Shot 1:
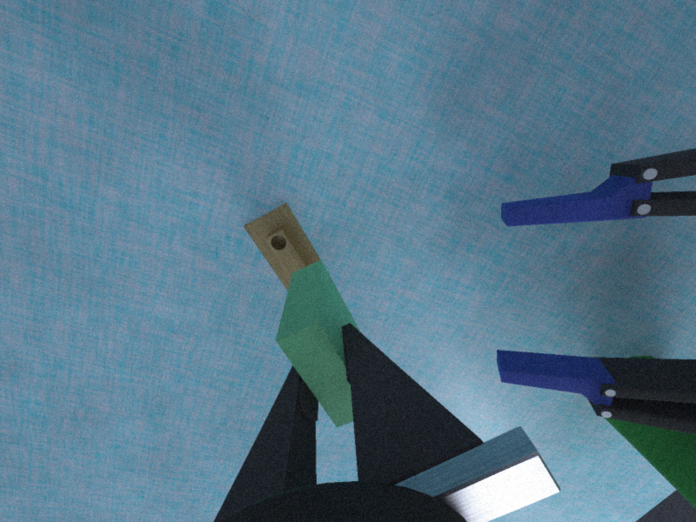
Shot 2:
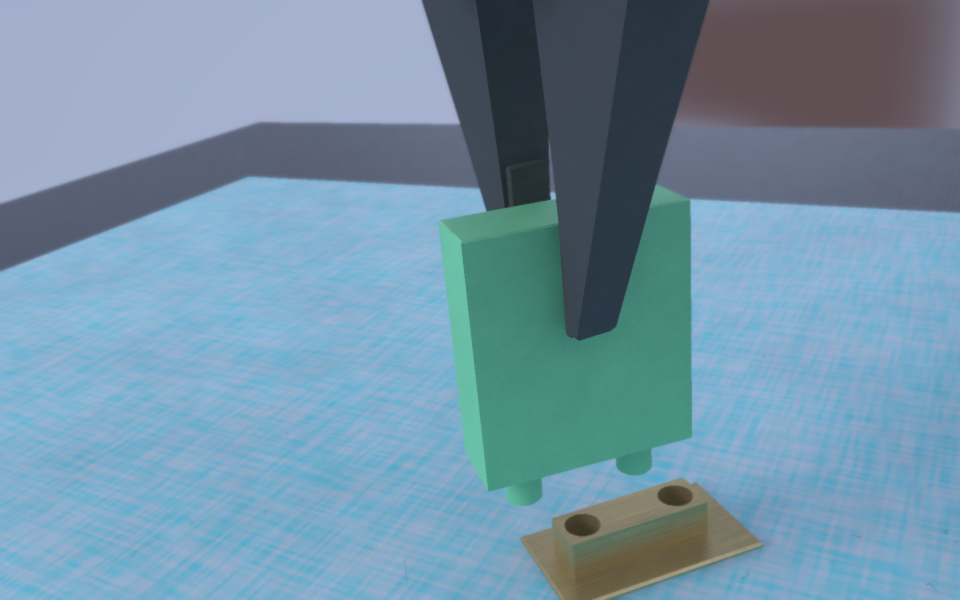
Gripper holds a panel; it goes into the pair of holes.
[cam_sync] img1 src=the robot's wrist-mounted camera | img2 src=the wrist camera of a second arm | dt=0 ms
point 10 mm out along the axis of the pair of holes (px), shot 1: (288, 266)
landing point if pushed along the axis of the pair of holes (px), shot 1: (326, 275)
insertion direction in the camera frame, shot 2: [0.10, 0.92, 0.38]
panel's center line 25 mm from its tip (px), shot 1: (327, 317)
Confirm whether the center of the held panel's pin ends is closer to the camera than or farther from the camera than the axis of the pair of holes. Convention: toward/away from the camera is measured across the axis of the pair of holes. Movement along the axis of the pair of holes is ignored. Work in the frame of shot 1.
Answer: farther
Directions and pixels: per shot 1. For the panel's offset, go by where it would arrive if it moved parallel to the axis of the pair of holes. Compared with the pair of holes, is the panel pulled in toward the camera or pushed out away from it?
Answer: Pushed out
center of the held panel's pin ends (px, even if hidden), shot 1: (327, 294)
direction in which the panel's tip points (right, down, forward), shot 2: [0.10, 0.92, 0.37]
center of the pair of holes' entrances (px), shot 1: (290, 261)
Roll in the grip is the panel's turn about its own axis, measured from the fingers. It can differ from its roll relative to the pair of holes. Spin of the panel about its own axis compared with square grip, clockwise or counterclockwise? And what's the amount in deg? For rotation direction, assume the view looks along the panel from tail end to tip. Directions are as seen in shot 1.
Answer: 8.6° clockwise
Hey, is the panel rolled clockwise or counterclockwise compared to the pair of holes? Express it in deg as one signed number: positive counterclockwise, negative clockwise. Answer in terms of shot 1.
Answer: -2.2
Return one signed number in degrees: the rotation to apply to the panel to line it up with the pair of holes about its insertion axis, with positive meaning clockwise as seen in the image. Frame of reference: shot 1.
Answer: -2.2
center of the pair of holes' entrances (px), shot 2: (629, 509)
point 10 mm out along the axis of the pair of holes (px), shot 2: (628, 479)
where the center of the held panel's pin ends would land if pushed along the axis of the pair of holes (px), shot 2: (585, 567)
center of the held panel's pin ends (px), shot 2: (580, 481)
